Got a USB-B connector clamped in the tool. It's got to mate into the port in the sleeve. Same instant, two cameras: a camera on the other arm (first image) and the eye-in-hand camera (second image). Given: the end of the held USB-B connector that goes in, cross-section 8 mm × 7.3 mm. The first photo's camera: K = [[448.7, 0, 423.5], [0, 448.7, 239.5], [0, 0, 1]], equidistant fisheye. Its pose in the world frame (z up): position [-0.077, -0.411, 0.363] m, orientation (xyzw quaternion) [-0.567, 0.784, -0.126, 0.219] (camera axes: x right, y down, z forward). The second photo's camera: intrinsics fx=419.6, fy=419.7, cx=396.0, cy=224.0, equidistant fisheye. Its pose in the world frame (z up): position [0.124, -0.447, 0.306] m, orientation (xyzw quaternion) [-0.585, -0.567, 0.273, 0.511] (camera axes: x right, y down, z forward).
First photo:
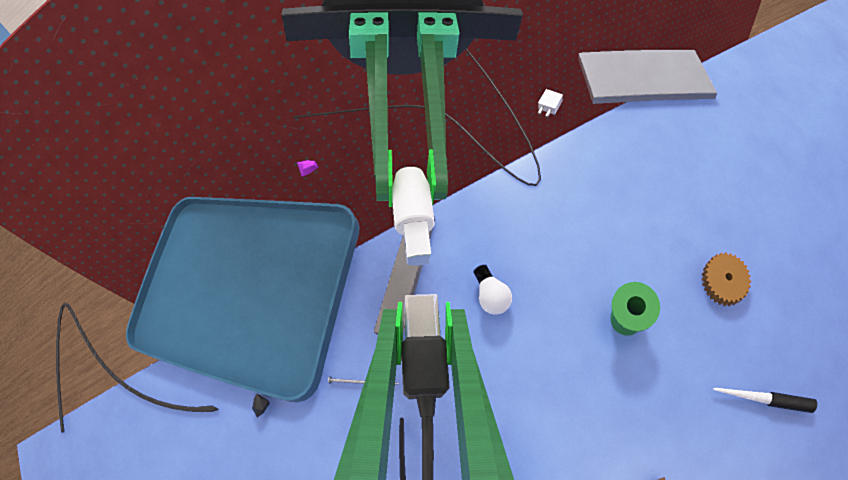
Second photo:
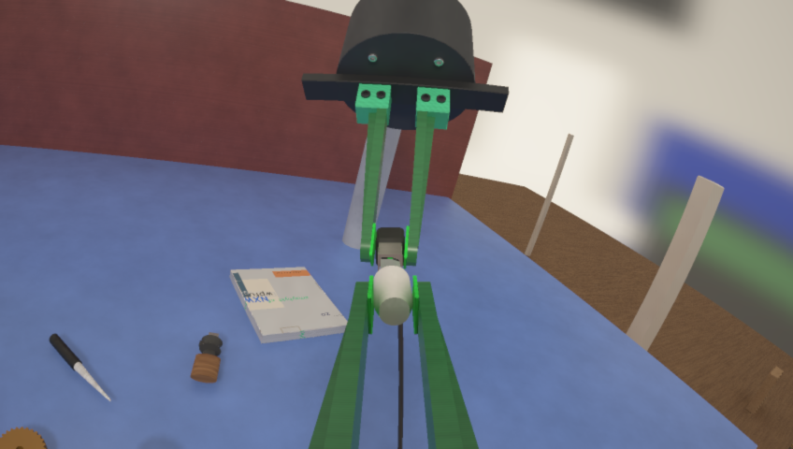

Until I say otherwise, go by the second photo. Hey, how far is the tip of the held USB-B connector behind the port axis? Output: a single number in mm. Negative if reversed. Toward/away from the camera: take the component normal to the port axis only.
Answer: -4.5

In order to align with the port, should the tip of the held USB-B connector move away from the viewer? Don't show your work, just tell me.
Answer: yes

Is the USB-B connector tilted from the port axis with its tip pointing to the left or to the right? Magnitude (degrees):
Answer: 3 degrees left

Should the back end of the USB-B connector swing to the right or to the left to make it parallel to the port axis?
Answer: left
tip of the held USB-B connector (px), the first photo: (418, 260)
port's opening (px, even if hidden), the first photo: (420, 300)
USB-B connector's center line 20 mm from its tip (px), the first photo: (412, 205)
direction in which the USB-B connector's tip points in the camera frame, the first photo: [0.11, 0.89, -0.44]
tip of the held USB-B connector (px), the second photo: (390, 268)
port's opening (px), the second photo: (390, 266)
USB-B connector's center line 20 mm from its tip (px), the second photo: (392, 293)
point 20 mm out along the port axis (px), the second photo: (389, 288)
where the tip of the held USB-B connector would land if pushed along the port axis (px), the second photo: (390, 256)
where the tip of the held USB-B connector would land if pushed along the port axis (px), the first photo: (420, 295)
